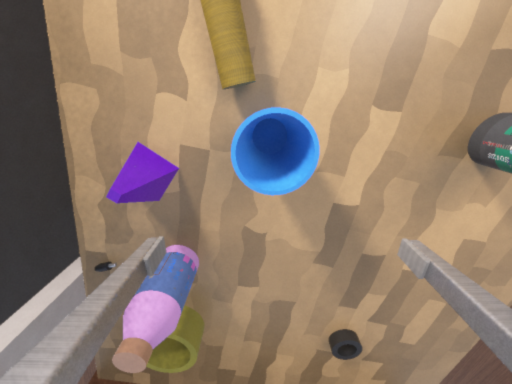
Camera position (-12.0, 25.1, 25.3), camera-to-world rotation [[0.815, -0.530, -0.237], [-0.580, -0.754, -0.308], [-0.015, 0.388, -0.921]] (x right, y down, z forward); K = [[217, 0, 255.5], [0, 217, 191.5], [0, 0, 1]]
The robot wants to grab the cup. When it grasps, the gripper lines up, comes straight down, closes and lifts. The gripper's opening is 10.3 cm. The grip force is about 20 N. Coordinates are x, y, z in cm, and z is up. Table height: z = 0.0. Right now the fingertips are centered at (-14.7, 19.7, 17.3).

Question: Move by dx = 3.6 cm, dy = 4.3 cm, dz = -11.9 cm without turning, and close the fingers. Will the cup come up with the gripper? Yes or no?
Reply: No

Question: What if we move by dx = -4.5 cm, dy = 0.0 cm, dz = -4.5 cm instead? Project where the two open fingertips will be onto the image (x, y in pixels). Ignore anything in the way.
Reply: (145, 234) and (295, 236)
